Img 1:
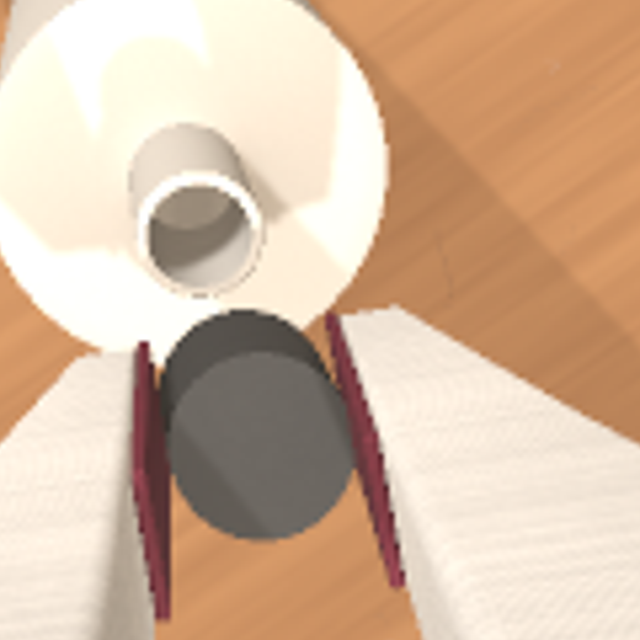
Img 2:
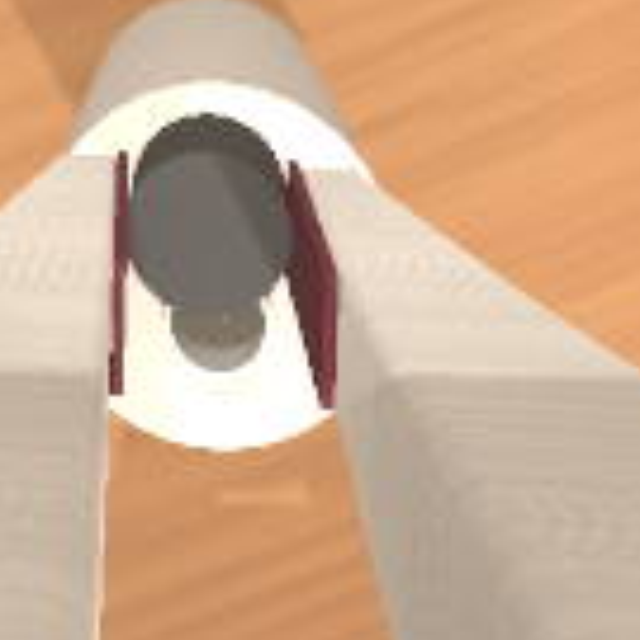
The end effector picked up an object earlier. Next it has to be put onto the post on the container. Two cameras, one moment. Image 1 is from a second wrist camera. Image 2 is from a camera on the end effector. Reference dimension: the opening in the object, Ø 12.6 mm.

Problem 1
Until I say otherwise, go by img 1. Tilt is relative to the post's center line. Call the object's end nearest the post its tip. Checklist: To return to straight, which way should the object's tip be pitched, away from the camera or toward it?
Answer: The tip should be pitched 5° toward the camera.
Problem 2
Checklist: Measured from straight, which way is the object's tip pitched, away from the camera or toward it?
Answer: The tip is pitched 5° away from the camera.
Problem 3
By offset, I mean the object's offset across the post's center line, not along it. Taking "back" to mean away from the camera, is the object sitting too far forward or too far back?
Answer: too far back
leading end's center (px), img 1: [243, 393]
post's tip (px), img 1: [199, 236]
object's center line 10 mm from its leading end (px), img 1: [258, 435]
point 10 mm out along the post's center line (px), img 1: [208, 276]
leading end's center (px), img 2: [209, 188]
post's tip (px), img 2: [217, 324]
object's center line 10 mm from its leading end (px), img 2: [207, 224]
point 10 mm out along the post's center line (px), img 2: [219, 361]
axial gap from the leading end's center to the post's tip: 2.3 mm
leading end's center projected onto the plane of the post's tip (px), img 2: [208, 182]
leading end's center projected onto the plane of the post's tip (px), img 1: [241, 382]
